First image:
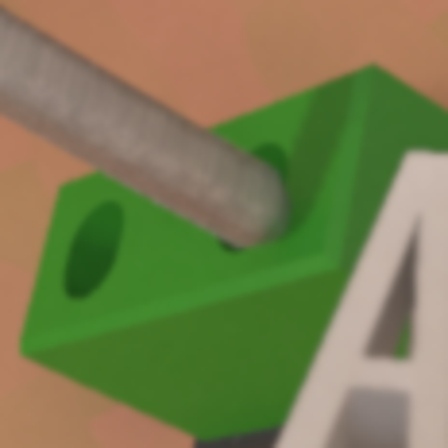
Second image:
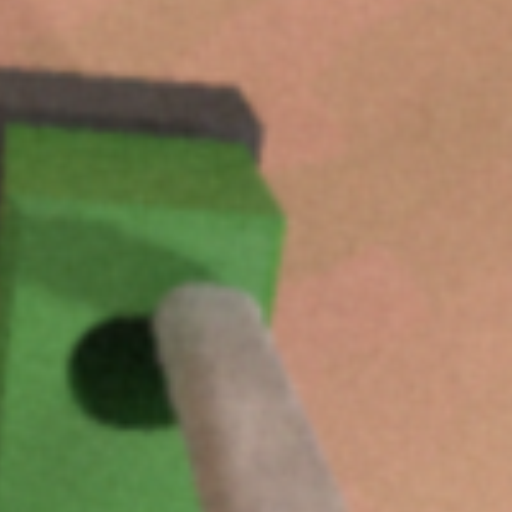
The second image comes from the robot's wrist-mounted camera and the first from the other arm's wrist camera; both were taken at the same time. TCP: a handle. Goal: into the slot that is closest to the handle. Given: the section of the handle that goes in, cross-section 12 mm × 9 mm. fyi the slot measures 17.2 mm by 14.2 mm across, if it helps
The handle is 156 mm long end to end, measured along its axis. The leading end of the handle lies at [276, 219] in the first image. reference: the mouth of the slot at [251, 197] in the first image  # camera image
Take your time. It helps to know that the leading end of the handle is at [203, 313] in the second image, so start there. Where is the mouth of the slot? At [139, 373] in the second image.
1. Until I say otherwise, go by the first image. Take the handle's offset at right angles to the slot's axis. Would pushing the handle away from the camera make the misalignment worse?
No

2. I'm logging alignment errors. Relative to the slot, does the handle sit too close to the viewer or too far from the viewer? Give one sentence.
It sits too close to the viewer.

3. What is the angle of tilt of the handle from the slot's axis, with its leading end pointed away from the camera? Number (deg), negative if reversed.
0
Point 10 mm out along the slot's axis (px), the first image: [198, 166]
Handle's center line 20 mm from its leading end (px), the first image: [164, 156]
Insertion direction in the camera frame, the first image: [0.70, 0.50, 0.51]
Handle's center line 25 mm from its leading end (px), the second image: [229, 386]
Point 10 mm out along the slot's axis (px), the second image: [146, 403]
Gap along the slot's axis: 1 mm
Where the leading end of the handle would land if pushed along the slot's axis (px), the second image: [202, 309]
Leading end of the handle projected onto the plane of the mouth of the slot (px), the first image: [283, 223]

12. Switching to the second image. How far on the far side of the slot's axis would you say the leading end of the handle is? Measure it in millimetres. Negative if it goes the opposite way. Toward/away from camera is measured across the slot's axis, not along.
-5
